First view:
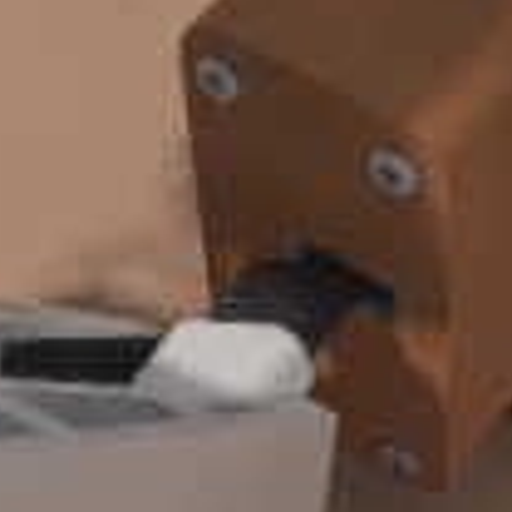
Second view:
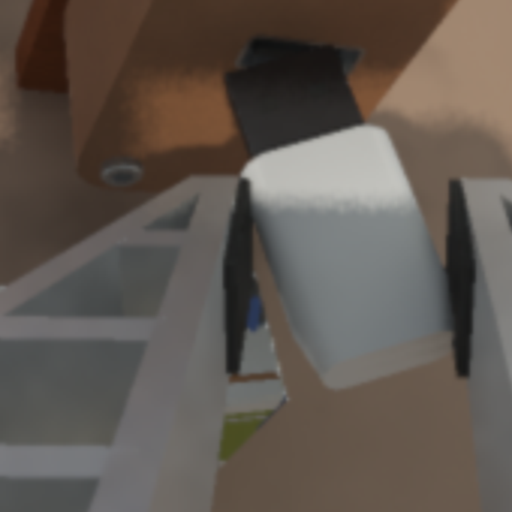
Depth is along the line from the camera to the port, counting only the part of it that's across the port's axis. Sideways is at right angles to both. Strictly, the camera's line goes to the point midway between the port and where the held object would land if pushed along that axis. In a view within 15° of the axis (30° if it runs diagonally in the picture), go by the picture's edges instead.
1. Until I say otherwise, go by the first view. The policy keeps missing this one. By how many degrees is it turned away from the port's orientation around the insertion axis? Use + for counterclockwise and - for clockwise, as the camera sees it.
24.0°
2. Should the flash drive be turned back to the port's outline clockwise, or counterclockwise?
clockwise
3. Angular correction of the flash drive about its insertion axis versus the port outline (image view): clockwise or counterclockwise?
clockwise
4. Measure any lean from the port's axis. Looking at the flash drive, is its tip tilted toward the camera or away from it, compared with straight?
away
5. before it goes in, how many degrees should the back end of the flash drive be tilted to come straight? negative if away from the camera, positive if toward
-10.2°
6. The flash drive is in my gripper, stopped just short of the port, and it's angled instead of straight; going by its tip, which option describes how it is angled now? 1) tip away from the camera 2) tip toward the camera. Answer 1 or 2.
1
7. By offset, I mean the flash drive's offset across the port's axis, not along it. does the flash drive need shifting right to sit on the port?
yes
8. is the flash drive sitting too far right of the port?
no
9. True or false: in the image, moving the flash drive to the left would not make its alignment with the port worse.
False
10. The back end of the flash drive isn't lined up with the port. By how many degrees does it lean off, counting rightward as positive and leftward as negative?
+2.7°
